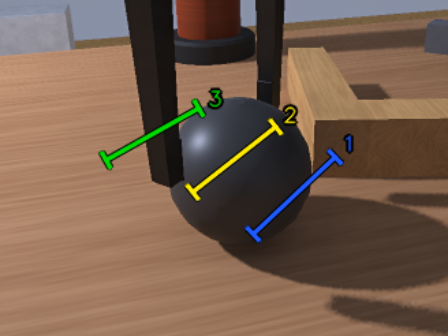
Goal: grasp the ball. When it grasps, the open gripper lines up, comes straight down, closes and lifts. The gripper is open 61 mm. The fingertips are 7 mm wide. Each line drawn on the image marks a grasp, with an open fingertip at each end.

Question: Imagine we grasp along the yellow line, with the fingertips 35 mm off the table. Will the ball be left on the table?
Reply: No.
